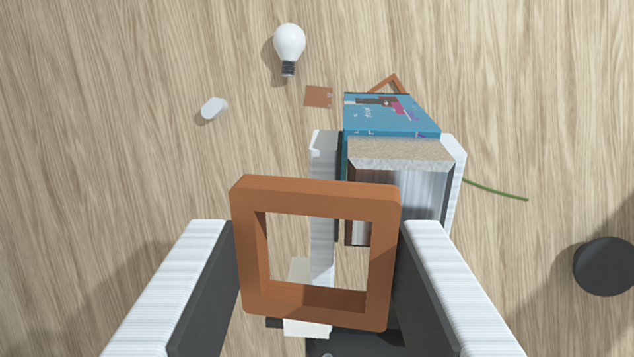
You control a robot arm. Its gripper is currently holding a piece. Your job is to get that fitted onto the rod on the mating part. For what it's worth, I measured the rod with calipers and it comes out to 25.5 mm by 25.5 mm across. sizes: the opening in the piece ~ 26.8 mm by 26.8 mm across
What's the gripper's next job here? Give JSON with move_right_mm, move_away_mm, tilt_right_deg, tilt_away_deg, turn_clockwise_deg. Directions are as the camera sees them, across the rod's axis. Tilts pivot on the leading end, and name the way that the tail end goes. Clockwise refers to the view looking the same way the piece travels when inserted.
{"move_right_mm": 20.4, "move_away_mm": -8.3, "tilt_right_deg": 5, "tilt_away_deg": -1, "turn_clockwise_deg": 0}
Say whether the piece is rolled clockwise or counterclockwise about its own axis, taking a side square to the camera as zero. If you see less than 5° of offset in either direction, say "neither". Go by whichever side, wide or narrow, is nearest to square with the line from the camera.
counterclockwise
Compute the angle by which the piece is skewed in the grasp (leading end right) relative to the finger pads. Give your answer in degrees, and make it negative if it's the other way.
10
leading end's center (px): (317, 245)
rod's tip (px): (397, 210)
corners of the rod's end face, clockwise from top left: (356, 168), (448, 172), (434, 248), (351, 244)
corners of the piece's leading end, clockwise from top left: (240, 172), (400, 185), (385, 309), (252, 292)
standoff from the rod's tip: 2 mm
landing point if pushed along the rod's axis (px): (318, 240)
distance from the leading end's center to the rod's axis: 22 mm
